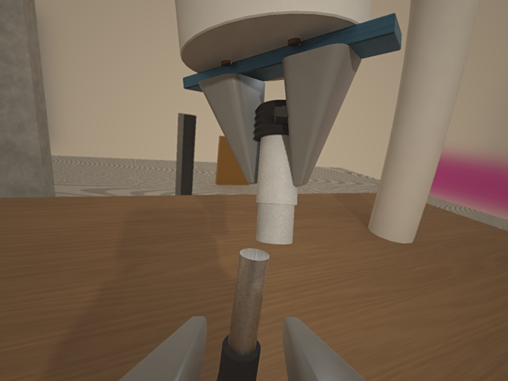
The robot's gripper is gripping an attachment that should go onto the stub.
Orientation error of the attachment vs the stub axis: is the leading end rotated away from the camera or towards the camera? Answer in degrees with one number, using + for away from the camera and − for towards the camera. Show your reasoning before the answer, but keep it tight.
If it were straight, the attachment would be seen about 71° from end-on
It's seen about 82° from end-on
Its rear end leans 82 - 71 = 11° away from the camera, so its leading end points towards the camera
Answer: -11
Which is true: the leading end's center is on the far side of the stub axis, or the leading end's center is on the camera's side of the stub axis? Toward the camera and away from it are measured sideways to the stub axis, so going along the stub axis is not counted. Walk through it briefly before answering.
Leading end at [273, 241], stub at [254, 254]
Gap along the axis ≈ 2.6 mm
Pushed straight on, it lands at [273, 246]
Its miss has a component of 10.4 px away from the camera
Scale that way ≈ 0.78 px/mm
Offset = 10.4 / 0.78 = 13.3 mm
Answer: Far side
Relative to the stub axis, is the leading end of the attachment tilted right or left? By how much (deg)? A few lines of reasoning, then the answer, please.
Leading end at [273, 241]
50 mm back along its center line: [280, 140]
If it were straight, that would be at [289, 138]
The difference has a component of 8.8 px left
At about 2.1 px/mm, that's 8.8 / 2.1 = 4.2 mm
Its rear end leans asin(4.2 / 50) = 5° that way, so its leading end points right
Answer: Right, 5 degrees
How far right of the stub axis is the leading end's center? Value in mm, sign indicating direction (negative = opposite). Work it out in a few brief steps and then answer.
Leading end at [273, 241], stub at [254, 254]
Gap along the axis ≈ 2.6 mm
Pushed straight on, it lands at [273, 246]
Its miss has a component of 17.2 px right
Scale that way ≈ 2.16 px/mm
Offset = 17.2 / 2.16 = 8.0 mm
Answer: 8.0
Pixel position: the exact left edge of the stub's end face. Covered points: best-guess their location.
[240, 251]
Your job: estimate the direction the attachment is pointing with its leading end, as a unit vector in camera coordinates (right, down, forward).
[-0.07, 1.00, -0.05]
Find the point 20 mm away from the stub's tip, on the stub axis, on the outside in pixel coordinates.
[260, 210]
